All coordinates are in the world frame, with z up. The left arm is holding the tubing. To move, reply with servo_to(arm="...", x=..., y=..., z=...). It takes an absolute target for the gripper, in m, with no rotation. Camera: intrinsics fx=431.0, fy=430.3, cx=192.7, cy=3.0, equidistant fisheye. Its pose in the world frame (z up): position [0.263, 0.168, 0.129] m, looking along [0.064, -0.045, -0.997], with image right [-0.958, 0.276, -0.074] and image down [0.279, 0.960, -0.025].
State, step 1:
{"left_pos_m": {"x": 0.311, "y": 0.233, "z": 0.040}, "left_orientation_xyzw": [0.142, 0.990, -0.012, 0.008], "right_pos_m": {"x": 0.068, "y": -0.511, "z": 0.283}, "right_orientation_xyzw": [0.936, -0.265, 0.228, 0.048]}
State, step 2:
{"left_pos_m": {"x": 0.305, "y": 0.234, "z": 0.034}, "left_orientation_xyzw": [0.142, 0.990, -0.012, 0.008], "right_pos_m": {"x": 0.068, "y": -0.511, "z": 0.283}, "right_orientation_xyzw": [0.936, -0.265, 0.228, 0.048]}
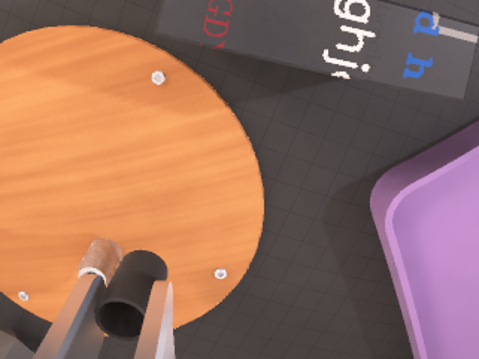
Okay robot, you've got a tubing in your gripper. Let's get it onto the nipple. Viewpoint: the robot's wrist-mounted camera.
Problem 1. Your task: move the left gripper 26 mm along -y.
servo_to(arm="left", x=0.305, y=0.208, z=0.034)

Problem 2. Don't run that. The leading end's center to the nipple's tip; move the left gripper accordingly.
servo_to(arm="left", x=0.323, y=0.236, z=0.033)

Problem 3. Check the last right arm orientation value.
[0.936, -0.265, 0.228, 0.048]
